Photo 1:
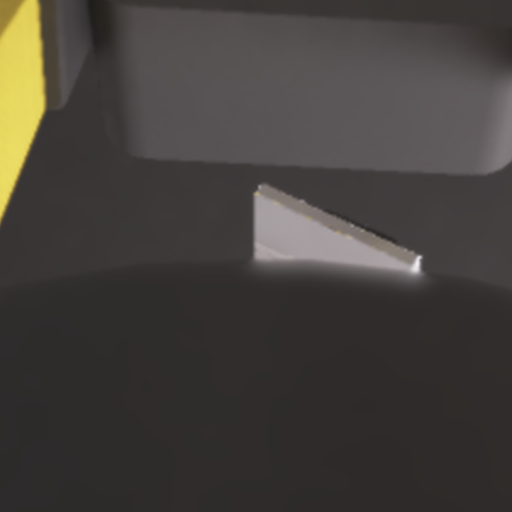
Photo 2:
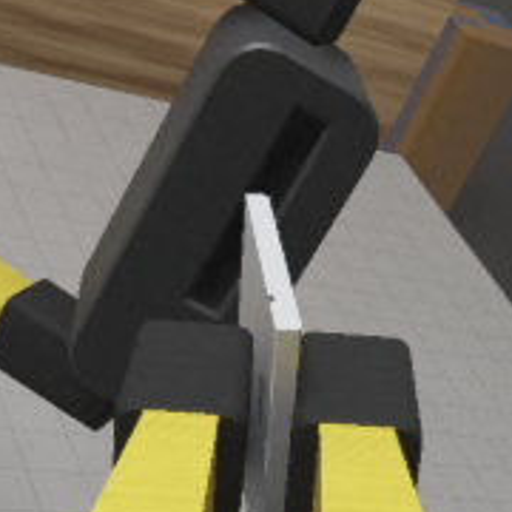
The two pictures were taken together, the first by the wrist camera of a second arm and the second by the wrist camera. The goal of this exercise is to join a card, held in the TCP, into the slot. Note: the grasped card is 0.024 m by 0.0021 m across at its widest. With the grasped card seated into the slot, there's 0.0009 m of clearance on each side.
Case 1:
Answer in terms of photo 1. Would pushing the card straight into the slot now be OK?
No. Tilt the card's tail end 3° toward the camera, pivoting on its leading end. Twist it 26° clockwise, as seen from its tail end. Shift the card 2.1 mm right and 0.9 mm away from the camera. Then guide it straight in.
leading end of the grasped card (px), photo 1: (336, 223)
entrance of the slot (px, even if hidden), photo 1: (364, 92)
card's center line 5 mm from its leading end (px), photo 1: (334, 244)
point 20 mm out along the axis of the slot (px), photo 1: (354, 195)
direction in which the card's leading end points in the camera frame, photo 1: [0.08, -0.65, -0.75]
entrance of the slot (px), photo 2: (256, 215)
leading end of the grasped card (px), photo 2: (249, 309)
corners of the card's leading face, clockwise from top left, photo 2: (246, 194), (267, 195), (252, 414), (232, 414)
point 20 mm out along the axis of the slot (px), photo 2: (263, 277)
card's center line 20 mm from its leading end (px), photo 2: (265, 397)
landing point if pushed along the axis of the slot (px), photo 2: (241, 228)
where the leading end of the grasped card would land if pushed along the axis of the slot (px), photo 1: (346, 96)
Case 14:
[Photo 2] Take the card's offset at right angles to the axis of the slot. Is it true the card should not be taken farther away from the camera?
Yes
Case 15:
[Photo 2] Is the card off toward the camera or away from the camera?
away from the camera
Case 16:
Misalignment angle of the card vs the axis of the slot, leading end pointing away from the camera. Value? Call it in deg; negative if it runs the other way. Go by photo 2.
-1
